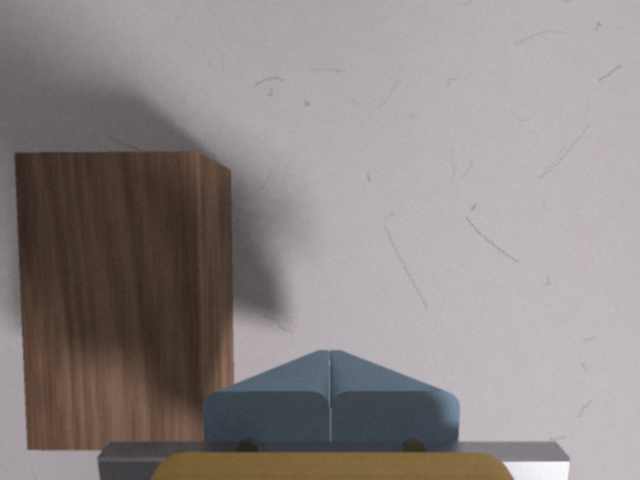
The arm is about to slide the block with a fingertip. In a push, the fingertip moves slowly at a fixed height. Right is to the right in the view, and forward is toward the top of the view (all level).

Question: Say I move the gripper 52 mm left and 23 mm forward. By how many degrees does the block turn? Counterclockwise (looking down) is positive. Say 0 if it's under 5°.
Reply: 0

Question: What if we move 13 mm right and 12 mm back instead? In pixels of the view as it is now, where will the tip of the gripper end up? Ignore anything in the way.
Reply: (366, 404)

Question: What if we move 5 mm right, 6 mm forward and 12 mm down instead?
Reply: (342, 344)
